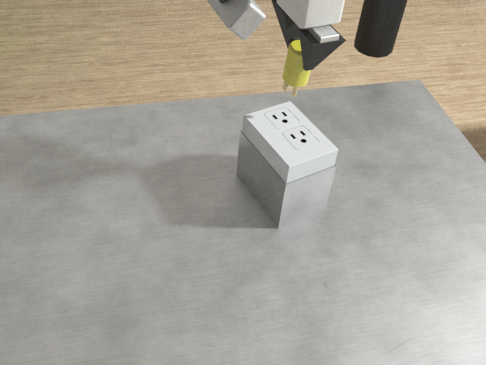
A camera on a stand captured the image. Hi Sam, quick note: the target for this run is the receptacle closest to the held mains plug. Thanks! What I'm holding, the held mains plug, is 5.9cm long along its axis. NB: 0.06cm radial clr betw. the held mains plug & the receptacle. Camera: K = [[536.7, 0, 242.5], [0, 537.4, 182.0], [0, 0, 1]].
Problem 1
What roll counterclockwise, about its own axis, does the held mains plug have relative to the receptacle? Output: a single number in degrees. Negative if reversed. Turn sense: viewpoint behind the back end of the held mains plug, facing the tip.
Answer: -7
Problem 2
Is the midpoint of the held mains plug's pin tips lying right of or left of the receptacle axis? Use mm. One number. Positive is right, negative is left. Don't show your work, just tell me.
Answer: 5.9
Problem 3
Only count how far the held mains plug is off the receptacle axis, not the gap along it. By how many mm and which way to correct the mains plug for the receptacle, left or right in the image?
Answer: 5.9 mm left
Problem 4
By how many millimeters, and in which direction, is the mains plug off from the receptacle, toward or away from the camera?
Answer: 5.6 mm away from the camera
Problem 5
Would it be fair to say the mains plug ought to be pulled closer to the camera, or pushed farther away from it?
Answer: pulled
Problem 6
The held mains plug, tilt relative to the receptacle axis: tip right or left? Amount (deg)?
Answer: 4 degrees left
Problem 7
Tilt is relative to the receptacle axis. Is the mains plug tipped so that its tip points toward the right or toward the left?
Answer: Its tip points toward the left.
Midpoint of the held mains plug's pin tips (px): (291, 92)
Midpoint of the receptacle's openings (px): (282, 118)
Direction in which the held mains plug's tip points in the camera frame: [-0.13, 0.65, 0.75]
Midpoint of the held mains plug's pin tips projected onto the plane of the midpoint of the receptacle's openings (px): (287, 115)
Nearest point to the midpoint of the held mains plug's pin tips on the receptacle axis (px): (285, 94)
